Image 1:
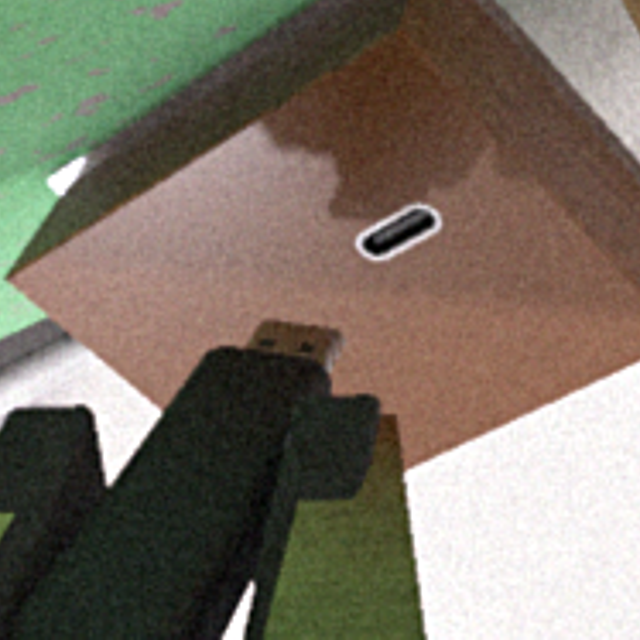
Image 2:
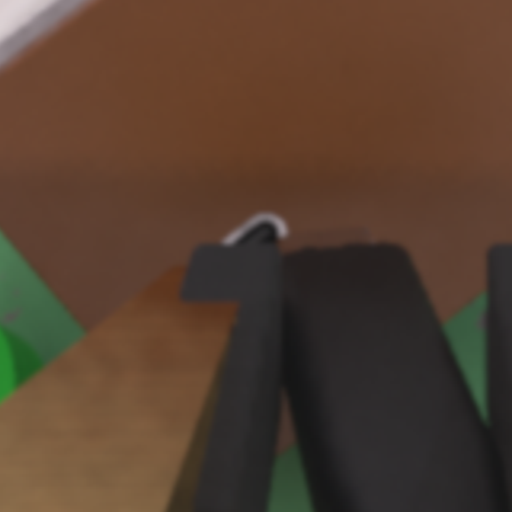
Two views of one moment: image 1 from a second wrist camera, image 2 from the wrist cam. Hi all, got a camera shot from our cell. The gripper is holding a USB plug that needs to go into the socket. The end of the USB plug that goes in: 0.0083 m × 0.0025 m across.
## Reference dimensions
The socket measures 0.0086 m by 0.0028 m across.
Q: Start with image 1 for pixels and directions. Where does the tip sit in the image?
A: [302, 334]
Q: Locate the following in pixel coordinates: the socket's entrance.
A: [398, 232]
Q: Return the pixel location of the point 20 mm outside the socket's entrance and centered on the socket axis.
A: [344, 417]
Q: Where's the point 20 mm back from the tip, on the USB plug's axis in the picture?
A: [194, 511]
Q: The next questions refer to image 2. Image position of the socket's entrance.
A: [240, 254]
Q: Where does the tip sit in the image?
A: [324, 241]
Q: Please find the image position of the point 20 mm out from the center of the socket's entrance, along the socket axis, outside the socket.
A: [243, 342]
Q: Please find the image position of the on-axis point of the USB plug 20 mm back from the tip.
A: [372, 385]
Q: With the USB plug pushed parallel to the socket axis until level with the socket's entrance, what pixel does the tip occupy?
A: [316, 209]
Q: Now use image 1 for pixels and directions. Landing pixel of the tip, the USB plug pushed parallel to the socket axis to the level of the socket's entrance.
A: [329, 258]
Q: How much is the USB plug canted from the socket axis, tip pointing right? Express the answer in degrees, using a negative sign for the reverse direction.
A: 9
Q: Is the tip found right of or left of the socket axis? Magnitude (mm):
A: 5.5 mm left
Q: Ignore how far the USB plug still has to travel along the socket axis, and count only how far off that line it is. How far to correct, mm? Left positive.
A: -5.5 mm
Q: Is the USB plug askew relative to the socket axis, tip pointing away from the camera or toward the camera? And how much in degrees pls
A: 9 degrees away
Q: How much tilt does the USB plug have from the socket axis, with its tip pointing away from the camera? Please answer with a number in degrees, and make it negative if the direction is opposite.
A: 9
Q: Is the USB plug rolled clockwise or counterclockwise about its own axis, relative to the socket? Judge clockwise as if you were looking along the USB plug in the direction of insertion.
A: Clockwise
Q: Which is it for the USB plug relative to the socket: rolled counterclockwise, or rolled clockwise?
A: Clockwise
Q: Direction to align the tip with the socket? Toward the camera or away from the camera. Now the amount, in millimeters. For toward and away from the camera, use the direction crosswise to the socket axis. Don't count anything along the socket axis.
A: 5.9 mm toward
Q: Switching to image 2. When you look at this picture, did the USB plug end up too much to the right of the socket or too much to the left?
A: right
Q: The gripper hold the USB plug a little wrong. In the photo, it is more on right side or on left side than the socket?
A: Right side
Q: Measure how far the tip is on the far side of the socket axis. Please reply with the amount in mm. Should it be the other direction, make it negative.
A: -3.1
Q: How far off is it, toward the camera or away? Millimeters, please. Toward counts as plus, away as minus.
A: +3.1 mm
